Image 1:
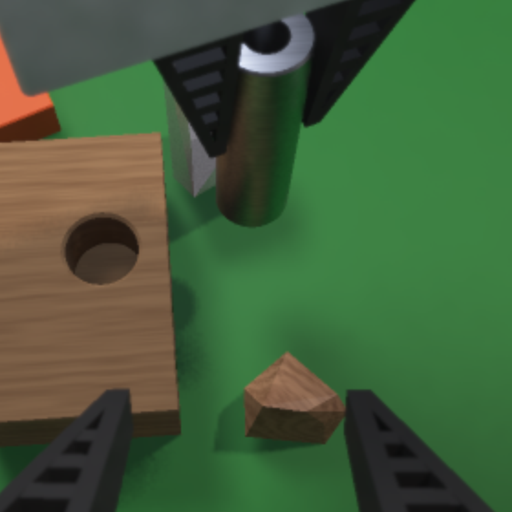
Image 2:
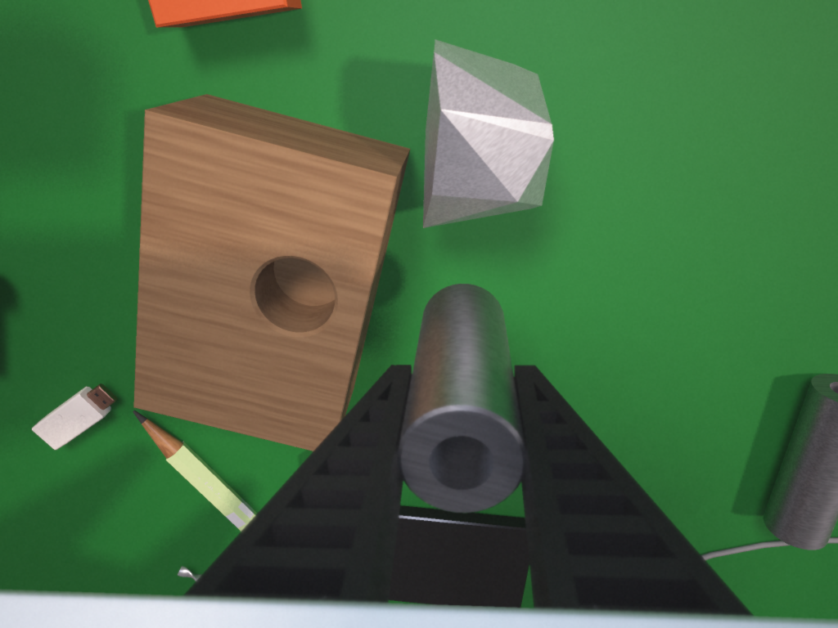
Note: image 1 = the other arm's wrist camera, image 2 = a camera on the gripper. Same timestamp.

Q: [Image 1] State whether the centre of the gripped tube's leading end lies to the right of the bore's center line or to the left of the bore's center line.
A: Right
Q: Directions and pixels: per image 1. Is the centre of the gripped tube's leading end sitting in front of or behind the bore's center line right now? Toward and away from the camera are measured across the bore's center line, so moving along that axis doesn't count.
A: Behind
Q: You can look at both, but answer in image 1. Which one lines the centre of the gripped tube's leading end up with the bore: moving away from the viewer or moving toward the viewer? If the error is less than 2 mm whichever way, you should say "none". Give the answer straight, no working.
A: Toward
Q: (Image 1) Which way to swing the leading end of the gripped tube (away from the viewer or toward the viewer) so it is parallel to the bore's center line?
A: Away
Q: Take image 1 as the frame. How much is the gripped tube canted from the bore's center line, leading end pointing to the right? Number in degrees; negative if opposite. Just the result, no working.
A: 1
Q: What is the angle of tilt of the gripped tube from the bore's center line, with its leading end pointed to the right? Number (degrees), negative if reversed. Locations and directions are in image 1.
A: 1
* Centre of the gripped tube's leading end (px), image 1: (251,196)
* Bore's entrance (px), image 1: (101,249)
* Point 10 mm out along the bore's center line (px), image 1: (96,232)
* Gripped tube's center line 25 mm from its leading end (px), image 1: (256,137)
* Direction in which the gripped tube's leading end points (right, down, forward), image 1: [0.03, 0.37, 0.93]
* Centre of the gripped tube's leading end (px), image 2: (463,322)
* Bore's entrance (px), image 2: (293,297)
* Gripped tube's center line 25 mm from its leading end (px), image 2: (462,369)
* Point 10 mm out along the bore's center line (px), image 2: (282,314)
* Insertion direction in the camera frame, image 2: [0.07, -0.44, 0.90]
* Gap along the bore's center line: 8.1 mm
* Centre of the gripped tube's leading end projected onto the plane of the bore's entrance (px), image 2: (463,308)
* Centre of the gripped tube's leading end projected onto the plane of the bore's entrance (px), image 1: (249,210)
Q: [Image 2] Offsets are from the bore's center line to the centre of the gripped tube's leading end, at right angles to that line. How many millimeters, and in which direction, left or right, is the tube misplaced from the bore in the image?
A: 41.6 mm, right
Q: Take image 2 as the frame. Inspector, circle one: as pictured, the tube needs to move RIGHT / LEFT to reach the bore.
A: Left
